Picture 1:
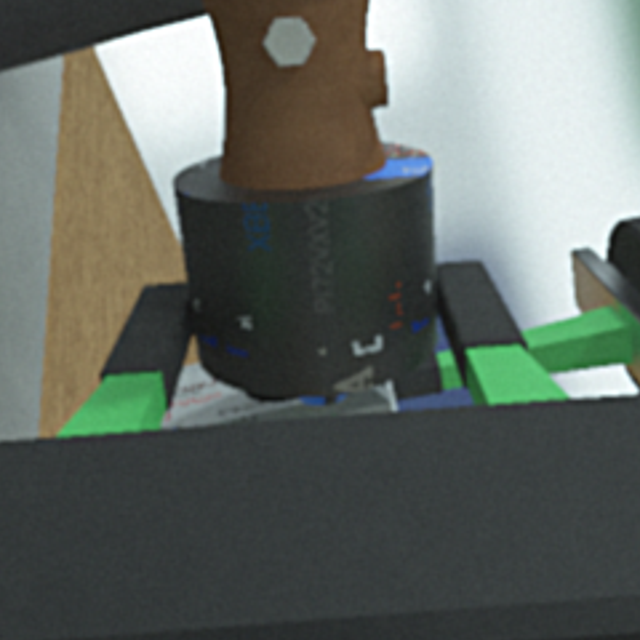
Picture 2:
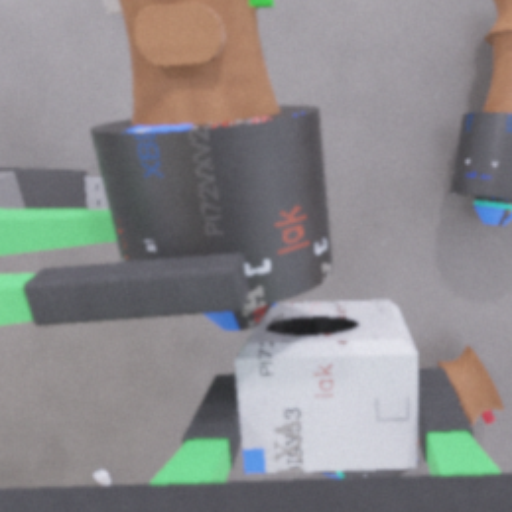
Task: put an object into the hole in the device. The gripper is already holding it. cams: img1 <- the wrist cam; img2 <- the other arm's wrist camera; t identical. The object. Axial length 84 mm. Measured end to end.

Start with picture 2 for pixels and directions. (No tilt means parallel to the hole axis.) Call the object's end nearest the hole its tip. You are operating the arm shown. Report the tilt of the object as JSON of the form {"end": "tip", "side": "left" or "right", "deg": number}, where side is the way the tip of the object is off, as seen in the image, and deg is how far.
{"end": "tip", "side": "right", "deg": 4}
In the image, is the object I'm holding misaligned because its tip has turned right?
Yes
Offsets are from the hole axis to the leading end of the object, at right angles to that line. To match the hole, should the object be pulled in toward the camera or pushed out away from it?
Pushed out
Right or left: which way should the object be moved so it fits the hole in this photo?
right
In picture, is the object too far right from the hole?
No
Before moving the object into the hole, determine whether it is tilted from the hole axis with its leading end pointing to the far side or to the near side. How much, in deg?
9° to the far side
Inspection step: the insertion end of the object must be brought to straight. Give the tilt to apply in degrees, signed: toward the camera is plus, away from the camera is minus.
9°
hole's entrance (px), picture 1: (296, 376)
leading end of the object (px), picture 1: (322, 393)
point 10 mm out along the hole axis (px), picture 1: (283, 329)
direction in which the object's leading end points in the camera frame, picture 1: [0.07, 0.92, 0.38]
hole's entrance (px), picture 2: (313, 325)
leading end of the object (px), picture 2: (240, 323)
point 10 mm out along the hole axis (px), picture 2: (311, 279)
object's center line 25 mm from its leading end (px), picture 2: (221, 201)
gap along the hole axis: 2 mm
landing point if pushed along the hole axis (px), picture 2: (241, 333)
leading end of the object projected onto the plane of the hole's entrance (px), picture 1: (325, 404)
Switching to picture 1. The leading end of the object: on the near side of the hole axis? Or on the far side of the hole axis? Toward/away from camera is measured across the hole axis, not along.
near side
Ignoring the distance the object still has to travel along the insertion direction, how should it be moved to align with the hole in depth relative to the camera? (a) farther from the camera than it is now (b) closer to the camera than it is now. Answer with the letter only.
a
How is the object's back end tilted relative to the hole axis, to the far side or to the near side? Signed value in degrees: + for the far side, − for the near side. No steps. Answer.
-4
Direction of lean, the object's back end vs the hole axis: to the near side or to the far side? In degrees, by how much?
4° to the near side
